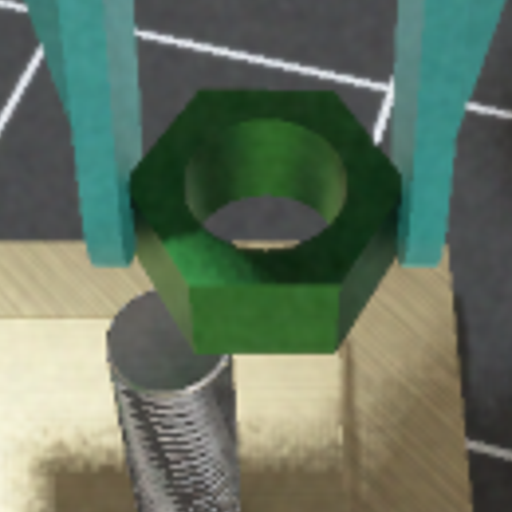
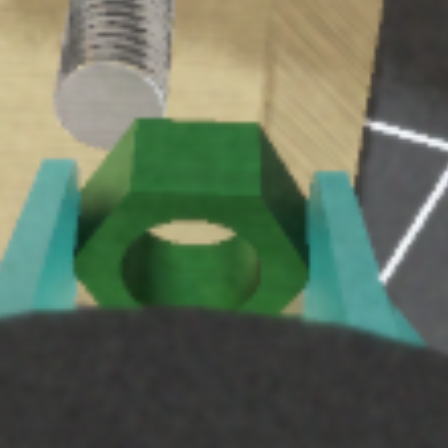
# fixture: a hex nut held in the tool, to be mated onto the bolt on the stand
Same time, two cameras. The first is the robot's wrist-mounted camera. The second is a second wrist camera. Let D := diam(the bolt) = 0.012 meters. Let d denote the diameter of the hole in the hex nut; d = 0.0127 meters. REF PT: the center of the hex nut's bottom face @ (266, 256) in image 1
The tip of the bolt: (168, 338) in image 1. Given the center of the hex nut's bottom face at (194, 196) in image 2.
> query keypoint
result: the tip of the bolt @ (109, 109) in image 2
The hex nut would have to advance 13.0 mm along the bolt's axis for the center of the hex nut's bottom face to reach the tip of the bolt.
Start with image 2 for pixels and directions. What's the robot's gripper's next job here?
Move the hex nut 9.0 mm left and 0.8 mm away from the camera. Then slide it straight on.
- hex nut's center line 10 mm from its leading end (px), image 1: (265, 183)
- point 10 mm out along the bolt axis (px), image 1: (160, 279)
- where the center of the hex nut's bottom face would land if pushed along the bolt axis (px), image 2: (198, 111)
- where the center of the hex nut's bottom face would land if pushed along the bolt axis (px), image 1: (267, 335)
